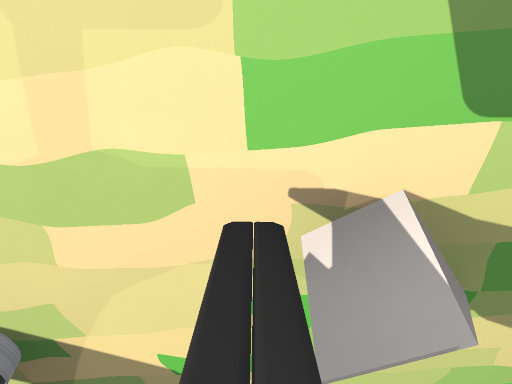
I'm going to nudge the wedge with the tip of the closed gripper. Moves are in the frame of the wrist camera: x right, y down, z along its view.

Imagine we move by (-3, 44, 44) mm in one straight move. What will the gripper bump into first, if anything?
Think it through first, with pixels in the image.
Path of the gripper's tip: (253, 226) to (245, 329)
Height above the table: 23 mm to 19 mm
Nothing is in the way.
Answer: Nothing

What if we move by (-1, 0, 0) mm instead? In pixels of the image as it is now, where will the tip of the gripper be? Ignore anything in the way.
(249, 226)

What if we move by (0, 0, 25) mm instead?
(254, 218)
